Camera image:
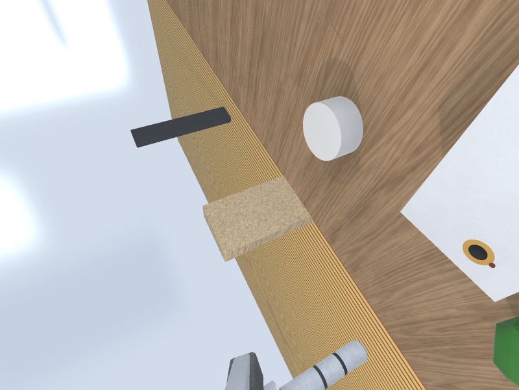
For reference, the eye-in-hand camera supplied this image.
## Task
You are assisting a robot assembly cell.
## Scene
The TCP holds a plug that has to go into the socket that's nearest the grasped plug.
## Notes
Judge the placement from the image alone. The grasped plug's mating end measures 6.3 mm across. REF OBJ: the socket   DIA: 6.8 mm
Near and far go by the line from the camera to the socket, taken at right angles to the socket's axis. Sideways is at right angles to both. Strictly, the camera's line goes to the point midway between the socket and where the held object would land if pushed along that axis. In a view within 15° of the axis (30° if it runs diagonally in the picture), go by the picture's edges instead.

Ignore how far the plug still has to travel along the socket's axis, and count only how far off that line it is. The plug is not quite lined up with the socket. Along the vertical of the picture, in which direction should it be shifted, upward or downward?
Upward

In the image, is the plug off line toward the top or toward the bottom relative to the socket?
Toward the bottom

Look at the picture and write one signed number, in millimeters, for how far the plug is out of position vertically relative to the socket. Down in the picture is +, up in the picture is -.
+3.4 mm

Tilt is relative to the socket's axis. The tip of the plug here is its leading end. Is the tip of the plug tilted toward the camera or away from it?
away

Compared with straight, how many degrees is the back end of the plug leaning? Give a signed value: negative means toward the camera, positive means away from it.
-2°

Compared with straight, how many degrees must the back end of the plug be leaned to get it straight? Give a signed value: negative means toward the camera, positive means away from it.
+2°
